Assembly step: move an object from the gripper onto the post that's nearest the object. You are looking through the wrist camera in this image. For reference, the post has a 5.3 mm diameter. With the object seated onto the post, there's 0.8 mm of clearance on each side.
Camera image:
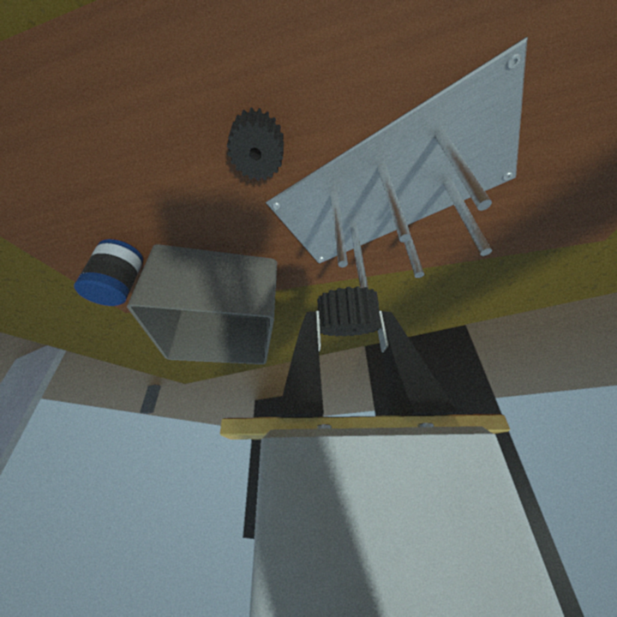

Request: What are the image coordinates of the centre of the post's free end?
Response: [342, 264]

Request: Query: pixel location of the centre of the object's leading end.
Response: [346, 297]

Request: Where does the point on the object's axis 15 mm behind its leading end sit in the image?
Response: [349, 325]

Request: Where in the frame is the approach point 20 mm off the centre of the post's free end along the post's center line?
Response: [346, 292]

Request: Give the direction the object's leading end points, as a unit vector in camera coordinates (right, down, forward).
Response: [-0.04, -0.96, 0.29]

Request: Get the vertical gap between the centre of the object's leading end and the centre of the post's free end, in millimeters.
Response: 22 mm

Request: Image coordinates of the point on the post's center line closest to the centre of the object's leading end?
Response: [347, 296]

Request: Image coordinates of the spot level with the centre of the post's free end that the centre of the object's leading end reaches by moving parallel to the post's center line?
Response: [342, 265]

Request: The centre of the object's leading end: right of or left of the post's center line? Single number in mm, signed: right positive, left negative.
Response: 0

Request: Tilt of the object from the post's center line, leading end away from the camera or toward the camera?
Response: Toward

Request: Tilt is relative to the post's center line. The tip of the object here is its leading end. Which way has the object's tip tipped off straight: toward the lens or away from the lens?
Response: Toward the lens, by 15°.

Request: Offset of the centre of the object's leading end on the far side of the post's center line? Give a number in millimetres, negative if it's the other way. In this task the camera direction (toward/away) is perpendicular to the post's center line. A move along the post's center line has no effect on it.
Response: 1
